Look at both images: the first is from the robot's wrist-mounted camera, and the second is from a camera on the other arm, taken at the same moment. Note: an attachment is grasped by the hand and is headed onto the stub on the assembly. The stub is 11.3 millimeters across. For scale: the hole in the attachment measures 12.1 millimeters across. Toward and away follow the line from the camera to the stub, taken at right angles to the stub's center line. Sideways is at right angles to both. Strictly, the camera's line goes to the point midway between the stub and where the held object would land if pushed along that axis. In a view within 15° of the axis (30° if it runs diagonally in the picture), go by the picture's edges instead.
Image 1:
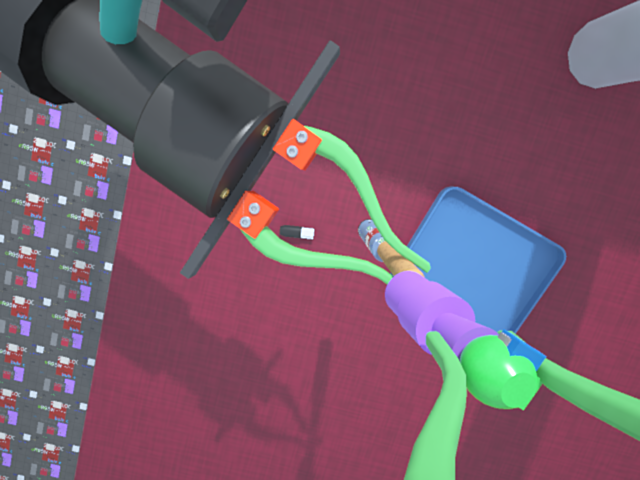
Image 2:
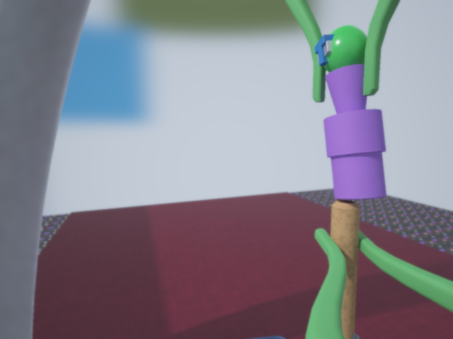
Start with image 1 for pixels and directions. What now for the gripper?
Swing the attachment's tail end 9 degrees to the left, pivoting on its leading end. Shift the attachment 3.9 mm to the right and 4.0 mm toward the top of the picture. Then push it straight on.
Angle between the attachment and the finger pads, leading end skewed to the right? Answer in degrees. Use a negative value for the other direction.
-10
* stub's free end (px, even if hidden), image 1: [413, 282]
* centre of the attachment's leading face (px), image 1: [406, 292]
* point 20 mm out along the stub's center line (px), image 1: [427, 298]
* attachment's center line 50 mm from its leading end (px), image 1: [469, 347]
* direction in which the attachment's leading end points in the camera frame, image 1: [-0.19, -0.22, 0.96]
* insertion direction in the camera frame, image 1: [-0.03, -0.21, 0.98]
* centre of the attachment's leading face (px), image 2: [359, 196]
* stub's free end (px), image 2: [345, 201]
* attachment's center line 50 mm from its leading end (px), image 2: [347, 83]
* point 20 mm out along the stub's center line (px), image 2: [347, 155]
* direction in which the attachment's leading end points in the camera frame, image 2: [0.08, 1.00, -0.04]
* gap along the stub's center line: 2.2 mm
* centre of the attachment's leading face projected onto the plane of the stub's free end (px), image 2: [359, 201]
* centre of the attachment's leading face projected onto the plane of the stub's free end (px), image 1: [404, 290]
